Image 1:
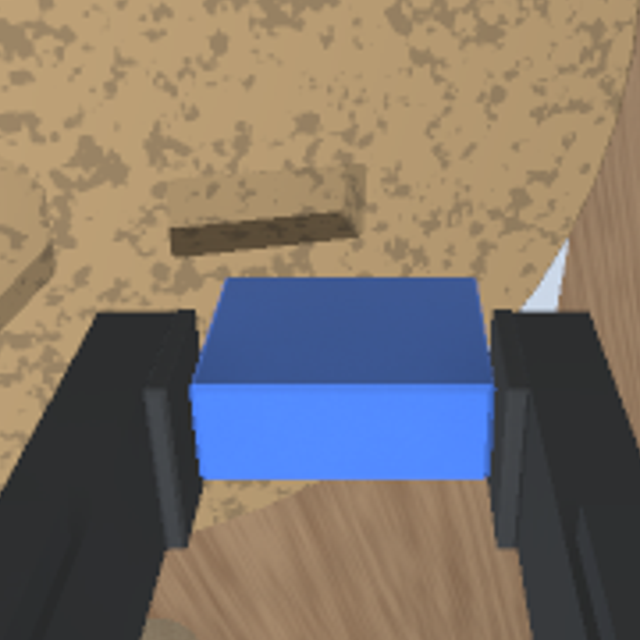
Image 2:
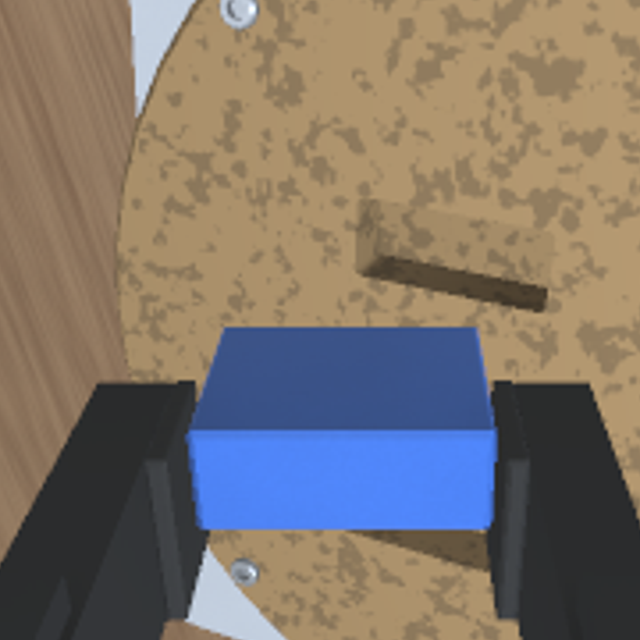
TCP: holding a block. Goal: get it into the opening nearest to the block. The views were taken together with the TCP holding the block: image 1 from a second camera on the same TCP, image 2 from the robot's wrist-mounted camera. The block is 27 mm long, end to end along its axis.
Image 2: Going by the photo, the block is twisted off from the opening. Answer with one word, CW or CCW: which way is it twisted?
CCW

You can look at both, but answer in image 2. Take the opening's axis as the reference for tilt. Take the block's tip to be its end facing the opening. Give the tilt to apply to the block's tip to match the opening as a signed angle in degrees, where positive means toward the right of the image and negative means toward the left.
+21°

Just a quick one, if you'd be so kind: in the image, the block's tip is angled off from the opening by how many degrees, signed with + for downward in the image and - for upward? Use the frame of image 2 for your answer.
-2°

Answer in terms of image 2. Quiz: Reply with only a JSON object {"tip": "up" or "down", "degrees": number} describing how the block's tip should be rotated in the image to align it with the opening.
{"tip": "down", "degrees": 2}

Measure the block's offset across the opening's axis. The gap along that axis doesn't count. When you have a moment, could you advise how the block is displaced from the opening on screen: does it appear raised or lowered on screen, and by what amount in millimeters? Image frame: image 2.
Lowered, 2 mm

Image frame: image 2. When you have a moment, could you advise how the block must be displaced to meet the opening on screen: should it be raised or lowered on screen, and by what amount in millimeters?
Raised, 2 mm

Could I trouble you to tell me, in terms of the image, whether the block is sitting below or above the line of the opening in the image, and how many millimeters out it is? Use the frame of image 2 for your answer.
Below, 2 mm
